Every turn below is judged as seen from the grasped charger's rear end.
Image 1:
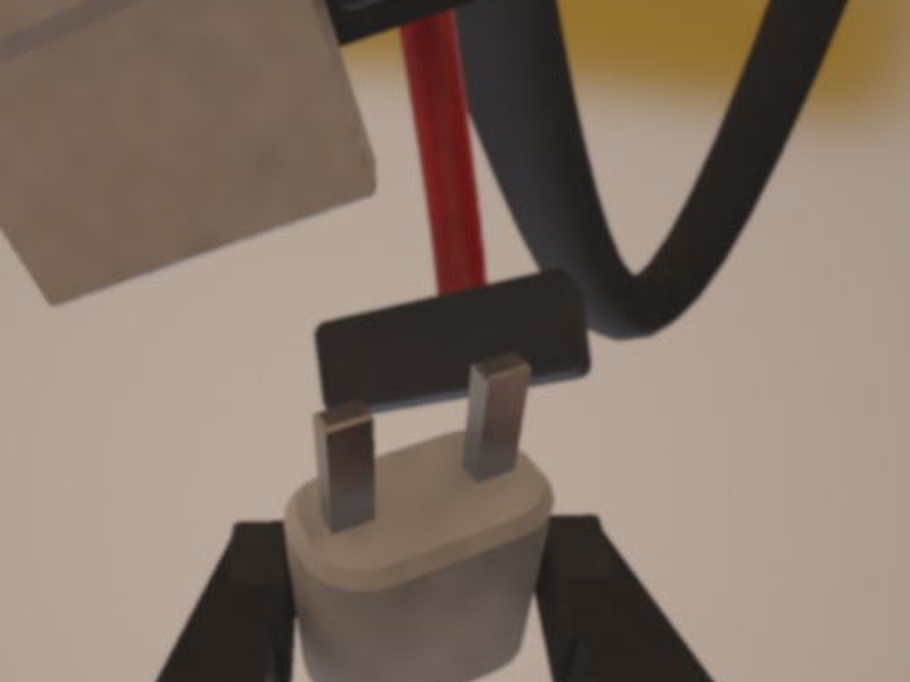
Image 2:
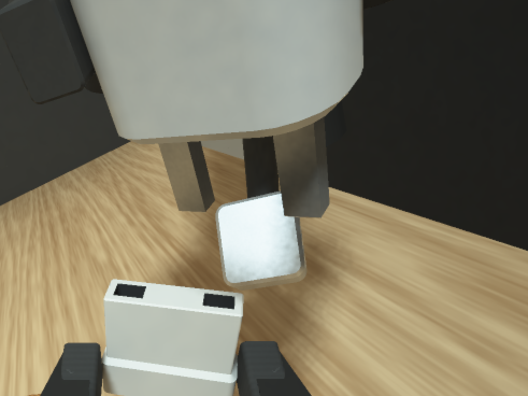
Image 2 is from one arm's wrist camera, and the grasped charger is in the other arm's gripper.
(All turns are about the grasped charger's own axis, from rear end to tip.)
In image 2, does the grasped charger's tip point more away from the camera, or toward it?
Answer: away
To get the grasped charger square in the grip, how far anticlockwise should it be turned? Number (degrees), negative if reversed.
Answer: 24.3
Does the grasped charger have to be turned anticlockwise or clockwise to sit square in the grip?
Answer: anticlockwise
